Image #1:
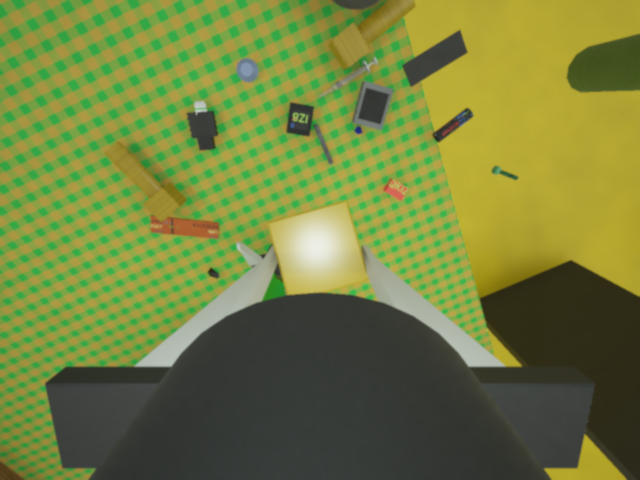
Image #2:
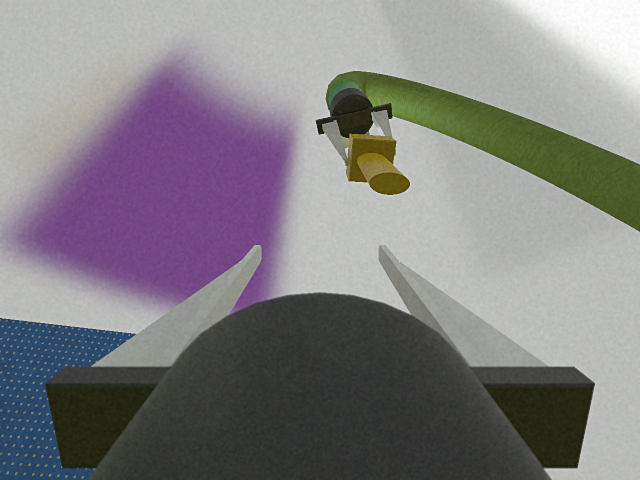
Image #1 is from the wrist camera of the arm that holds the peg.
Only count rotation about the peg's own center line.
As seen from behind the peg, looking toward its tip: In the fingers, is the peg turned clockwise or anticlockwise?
Anticlockwise
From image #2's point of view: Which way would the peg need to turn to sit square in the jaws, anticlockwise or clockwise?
Anticlockwise
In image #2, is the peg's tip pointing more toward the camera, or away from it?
Toward
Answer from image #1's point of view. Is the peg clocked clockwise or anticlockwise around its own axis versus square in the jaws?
Anticlockwise
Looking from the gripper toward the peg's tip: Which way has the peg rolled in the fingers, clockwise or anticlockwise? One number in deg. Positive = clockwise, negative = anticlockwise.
-15.8
